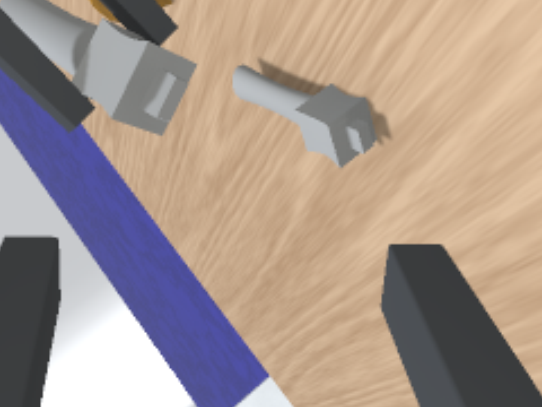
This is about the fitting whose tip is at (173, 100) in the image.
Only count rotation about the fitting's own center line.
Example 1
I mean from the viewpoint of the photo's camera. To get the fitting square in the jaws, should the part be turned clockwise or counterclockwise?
Clockwise
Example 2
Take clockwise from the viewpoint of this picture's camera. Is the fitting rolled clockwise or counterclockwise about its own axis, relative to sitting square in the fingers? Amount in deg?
Counterclockwise, 28 degrees
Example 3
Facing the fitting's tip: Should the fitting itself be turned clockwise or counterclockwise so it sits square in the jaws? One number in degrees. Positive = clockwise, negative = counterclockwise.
+28
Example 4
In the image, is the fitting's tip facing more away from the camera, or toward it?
Toward
